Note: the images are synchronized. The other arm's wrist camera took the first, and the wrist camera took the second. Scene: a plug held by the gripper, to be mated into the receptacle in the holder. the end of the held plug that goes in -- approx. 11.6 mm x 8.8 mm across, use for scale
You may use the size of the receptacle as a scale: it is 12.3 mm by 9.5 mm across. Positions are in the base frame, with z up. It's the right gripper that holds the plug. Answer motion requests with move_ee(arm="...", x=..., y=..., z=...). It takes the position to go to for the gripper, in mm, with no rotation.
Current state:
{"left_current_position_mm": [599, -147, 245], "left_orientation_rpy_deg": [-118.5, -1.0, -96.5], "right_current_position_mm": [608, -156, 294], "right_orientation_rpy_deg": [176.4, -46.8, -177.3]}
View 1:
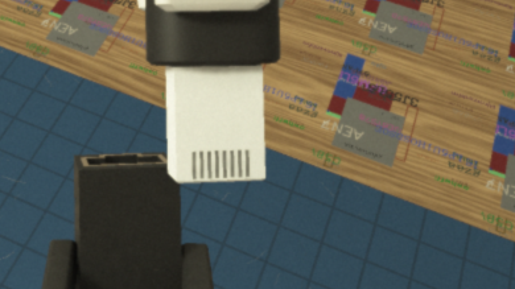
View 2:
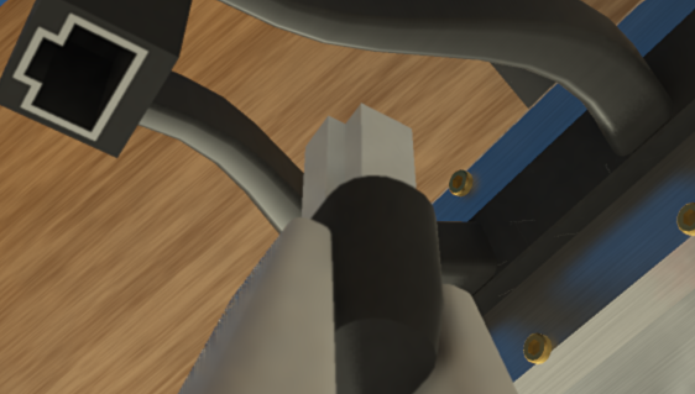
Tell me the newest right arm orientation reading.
[176.4, -46.8, -177.3]
